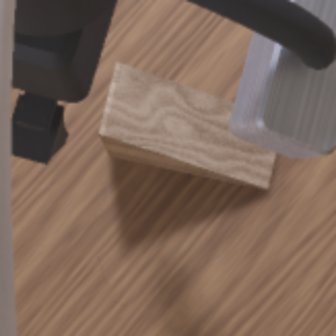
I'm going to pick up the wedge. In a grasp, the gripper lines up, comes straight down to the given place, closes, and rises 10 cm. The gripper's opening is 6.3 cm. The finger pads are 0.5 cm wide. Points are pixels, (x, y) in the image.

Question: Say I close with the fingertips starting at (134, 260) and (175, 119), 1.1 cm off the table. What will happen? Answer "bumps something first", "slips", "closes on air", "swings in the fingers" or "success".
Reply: bumps something first
